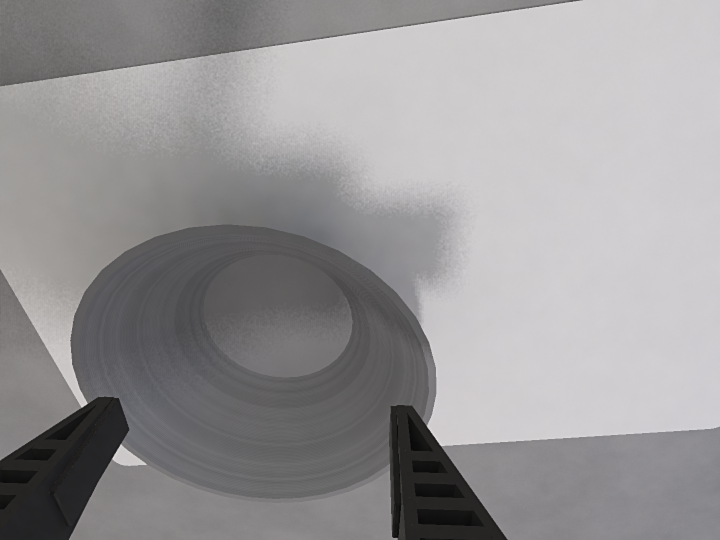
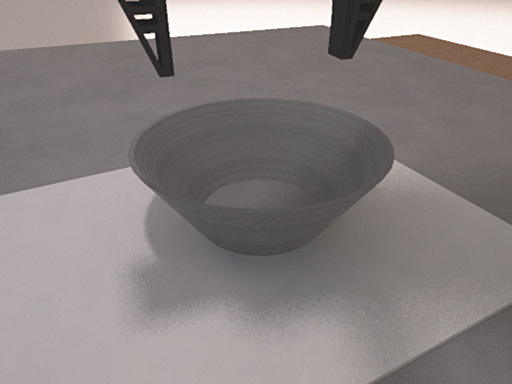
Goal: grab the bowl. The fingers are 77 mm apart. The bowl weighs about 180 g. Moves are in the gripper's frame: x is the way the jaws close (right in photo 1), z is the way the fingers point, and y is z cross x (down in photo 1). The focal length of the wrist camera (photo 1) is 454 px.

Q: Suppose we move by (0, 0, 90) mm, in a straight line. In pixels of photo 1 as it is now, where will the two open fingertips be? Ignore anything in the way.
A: (218, 266) and (384, 269)

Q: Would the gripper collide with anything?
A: Yes

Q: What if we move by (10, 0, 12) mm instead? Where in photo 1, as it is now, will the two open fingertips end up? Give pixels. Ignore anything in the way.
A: (173, 386) and (420, 393)

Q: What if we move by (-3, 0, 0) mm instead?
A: (114, 413) and (378, 420)
